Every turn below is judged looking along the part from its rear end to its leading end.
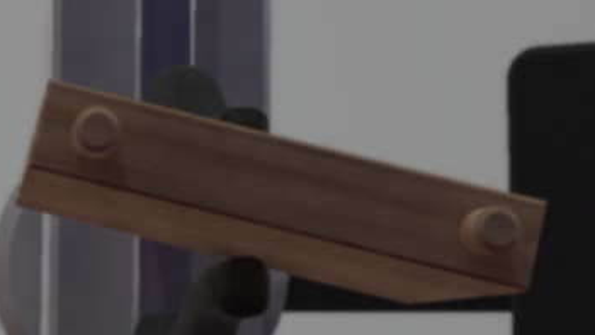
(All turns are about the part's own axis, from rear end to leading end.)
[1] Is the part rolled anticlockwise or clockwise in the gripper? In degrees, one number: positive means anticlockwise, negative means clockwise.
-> +13
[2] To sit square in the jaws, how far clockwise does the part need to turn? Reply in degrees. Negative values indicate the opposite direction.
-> +13
